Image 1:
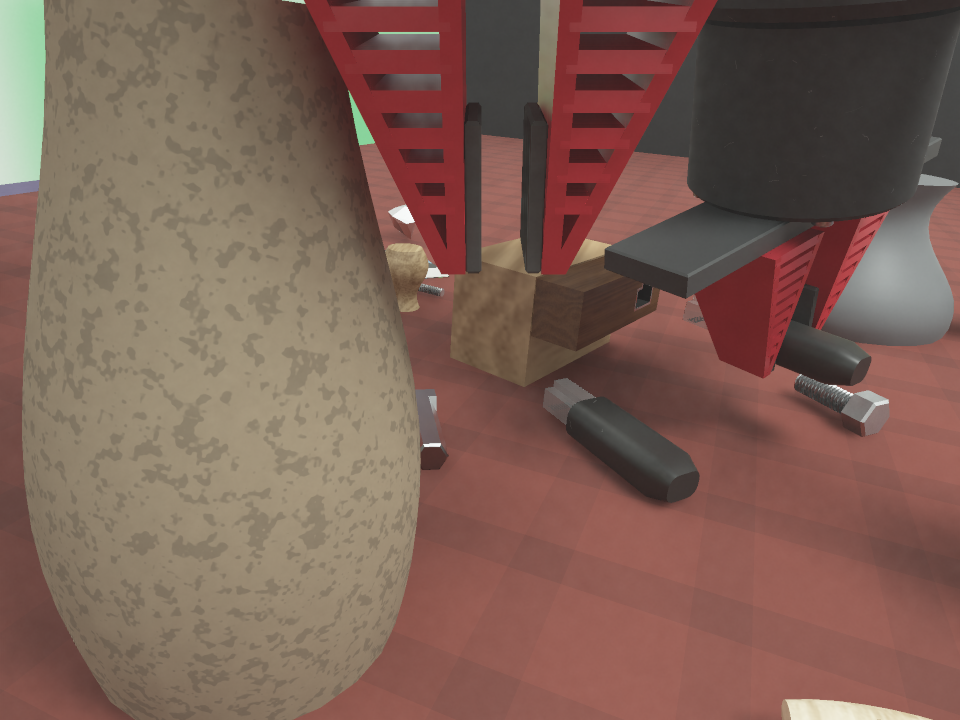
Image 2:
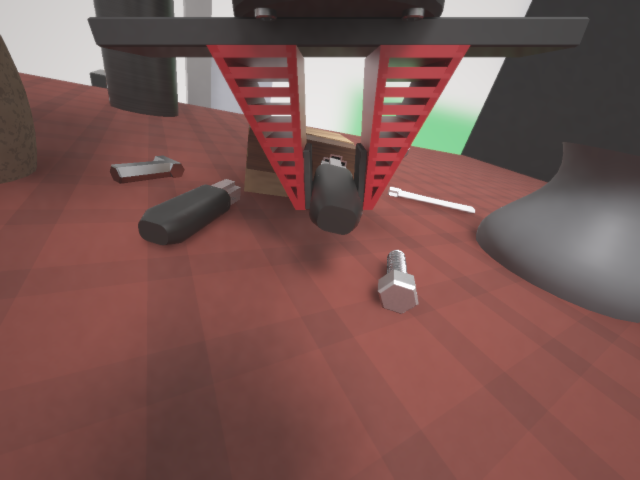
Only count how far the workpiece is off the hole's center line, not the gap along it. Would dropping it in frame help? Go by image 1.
Yes

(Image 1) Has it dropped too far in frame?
No

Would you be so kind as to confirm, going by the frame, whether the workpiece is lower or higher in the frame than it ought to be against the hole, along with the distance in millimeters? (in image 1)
Higher, 0.7 mm

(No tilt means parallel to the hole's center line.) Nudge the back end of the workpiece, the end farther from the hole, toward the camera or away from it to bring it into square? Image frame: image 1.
Away from it

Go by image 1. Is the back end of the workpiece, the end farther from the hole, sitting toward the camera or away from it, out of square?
Toward the camera

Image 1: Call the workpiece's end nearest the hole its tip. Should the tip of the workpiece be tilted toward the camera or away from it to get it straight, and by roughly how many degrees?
Toward the camera, 11°

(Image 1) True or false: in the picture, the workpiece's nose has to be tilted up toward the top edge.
False

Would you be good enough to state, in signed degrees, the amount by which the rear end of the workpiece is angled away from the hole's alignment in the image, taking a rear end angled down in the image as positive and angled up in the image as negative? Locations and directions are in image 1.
+5°

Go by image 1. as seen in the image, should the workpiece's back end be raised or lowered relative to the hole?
it should be raised.

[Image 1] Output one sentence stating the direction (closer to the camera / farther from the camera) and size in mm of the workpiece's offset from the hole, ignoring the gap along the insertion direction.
The workpiece is 7.8 mm closer to the camera.

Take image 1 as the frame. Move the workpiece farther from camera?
Yes
